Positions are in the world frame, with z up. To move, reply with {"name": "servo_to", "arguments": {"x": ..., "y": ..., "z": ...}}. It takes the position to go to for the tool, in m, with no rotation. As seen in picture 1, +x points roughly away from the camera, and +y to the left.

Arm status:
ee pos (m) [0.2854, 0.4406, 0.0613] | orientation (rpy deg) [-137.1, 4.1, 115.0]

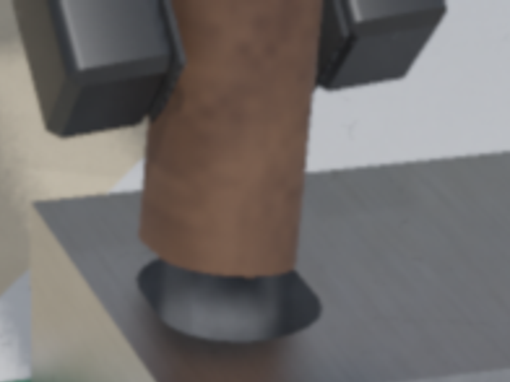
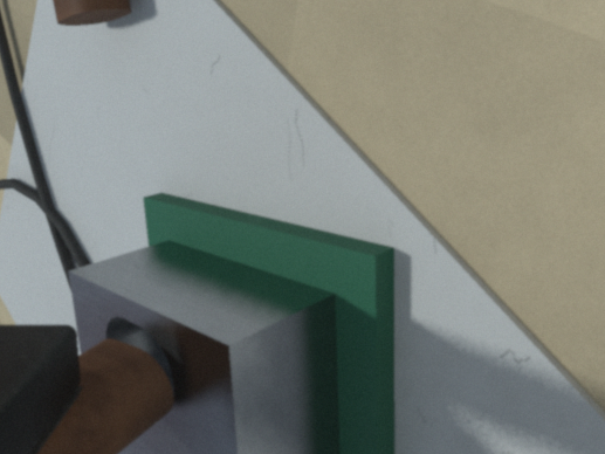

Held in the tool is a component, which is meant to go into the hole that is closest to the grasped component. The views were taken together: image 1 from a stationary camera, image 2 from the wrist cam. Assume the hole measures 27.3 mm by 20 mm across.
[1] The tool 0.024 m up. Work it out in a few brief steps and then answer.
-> Now at [0.2854, 0.4406, 0.0613]
Move by [0.0000, 0.0000, 0.0240]
x: 0.2854 + 0.0000 = 0.2854
y: 0.4406 + 0.0000 = 0.4406
z: 0.0613 + 0.0240 = 0.0853
So: {"name": "servo_to", "arguments": {"x": 0.2854, "y": 0.4406, "z": 0.0853}}
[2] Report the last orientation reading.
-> [-137.1, 4.1, 115.0]
